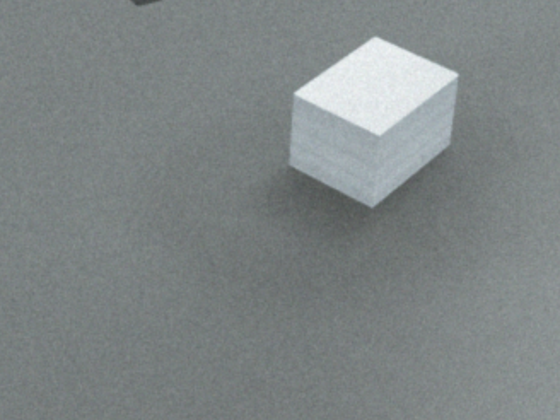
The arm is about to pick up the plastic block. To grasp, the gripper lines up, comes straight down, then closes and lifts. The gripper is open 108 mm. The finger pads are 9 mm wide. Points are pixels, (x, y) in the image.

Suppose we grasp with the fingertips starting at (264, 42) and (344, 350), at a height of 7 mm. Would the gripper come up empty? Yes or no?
Yes
